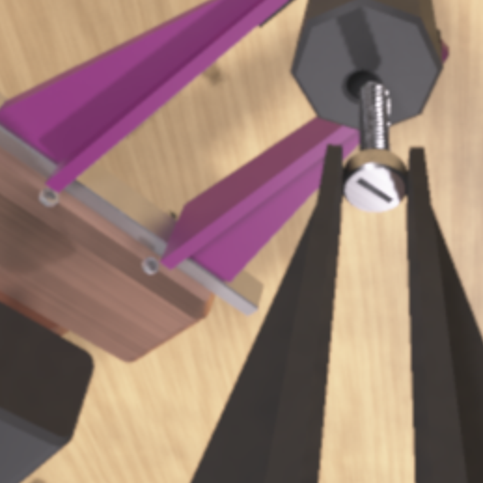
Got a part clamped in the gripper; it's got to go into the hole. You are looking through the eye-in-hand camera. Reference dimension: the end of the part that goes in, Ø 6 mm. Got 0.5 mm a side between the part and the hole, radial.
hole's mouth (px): [362, 87]
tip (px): [373, 93]
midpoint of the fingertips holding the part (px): [375, 169]
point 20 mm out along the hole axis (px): [360, 138]
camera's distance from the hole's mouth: 14.4 cm
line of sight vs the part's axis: 34.9°
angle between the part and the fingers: 8.2°
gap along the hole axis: 5.0 mm
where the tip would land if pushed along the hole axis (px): [373, 81]
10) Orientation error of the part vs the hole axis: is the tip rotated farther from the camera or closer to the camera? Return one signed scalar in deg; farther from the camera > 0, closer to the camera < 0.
-5.7
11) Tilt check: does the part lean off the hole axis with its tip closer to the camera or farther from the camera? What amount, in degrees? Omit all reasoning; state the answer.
closer, 5.7°
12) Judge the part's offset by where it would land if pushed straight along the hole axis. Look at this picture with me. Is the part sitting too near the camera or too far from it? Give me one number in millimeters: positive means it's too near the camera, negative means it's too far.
+1.4 mm
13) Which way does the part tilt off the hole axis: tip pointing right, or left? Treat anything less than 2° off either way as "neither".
neither
